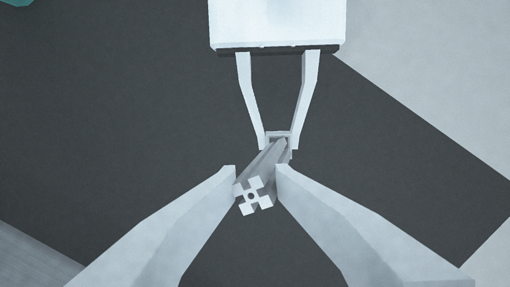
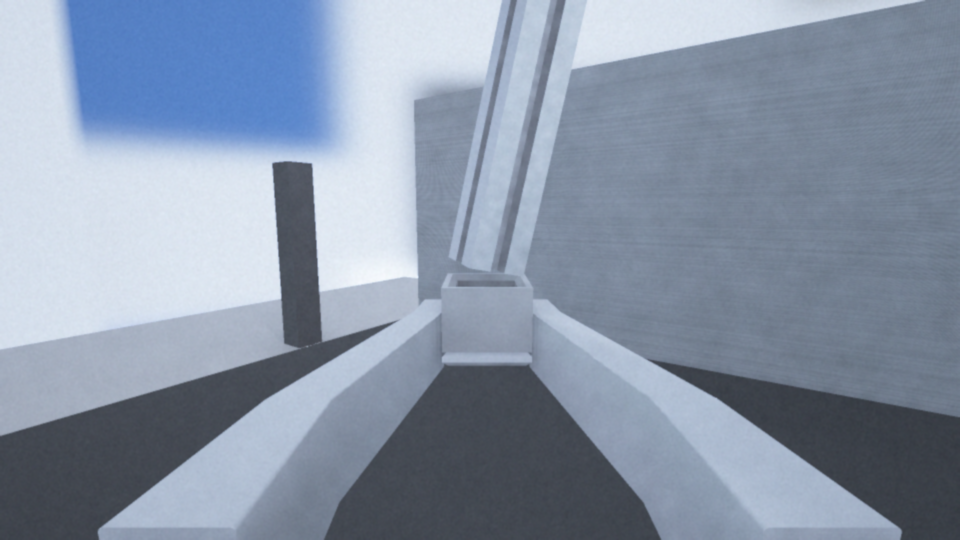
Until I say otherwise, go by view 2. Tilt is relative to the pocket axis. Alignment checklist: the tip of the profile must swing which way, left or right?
right
